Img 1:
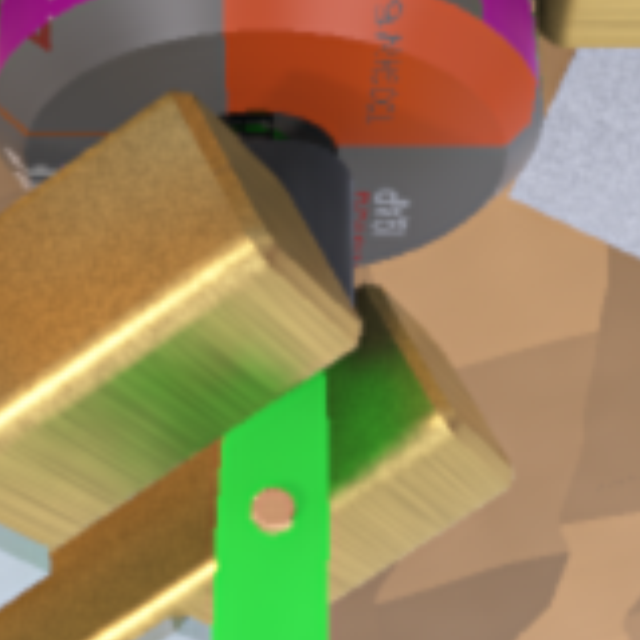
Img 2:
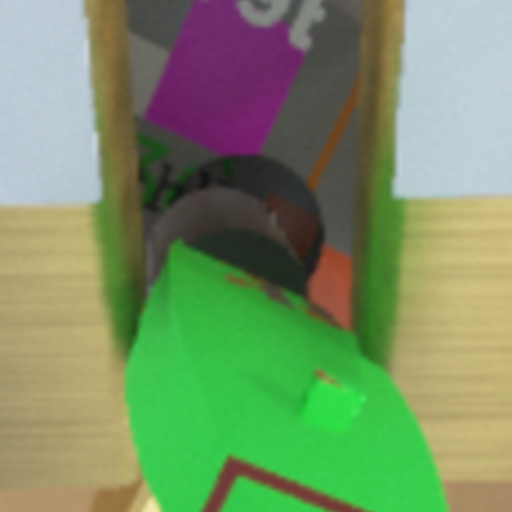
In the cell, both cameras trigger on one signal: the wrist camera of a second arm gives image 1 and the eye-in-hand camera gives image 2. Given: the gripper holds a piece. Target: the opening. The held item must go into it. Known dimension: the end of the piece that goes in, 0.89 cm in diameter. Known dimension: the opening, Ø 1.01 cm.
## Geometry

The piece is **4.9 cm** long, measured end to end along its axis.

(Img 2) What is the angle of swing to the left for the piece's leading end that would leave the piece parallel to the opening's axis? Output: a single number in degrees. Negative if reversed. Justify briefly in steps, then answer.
Leading end at (216, 258)
30 mm back along its center line: (277, 432)
If it were straight, that would be at (209, 421)
The difference has a component of 68.0 px to the right
At about 21.01 px/mm, that's 68.0 / 21.01 = 3.2 mm
Its rear end leans asin(3.2 / 30) = 6° that way, so its leading end points to the left
Answer: -6

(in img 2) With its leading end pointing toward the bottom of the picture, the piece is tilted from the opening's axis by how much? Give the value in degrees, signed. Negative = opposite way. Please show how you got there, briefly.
Leading end at (216, 258)
30 mm back along its center line: (277, 432)
If it were straight, that would be at (209, 421)
The difference has a component of 12.4 px toward the bottom of the picture
At about 19.95 px/mm, that's 12.4 / 19.95 = 0.6 mm
Its rear end leans asin(0.6 / 30) = 1° that way, so its leading end points toward the top of the picture
Answer: -1

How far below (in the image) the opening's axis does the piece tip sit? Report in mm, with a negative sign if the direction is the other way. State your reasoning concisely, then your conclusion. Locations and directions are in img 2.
Leading end at (216, 258), opening at (243, 236)
Gap along the axis ≈ 1.3 mm
Pushed straight in, it lands at (217, 253)
Its miss has a component of 16.5 px toward the bottom of the picture
Scale that way ≈ 16.03 px/mm
Offset = 16.5 / 16.03 = 1.0 mm
Answer: 1.0

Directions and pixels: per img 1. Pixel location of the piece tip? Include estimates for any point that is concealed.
(282, 180)

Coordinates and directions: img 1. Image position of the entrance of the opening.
(256, 154)

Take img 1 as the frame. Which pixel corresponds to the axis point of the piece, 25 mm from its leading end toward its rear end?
(272, 553)

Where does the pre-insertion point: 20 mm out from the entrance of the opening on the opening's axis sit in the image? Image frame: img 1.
(255, 456)

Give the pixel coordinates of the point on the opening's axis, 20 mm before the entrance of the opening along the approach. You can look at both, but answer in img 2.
(243, 330)

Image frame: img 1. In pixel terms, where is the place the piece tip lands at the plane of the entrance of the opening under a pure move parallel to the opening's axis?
(282, 163)

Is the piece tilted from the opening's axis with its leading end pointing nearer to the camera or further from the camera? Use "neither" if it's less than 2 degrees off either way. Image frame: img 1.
Further

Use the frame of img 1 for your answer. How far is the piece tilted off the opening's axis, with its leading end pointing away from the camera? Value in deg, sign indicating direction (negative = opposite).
6
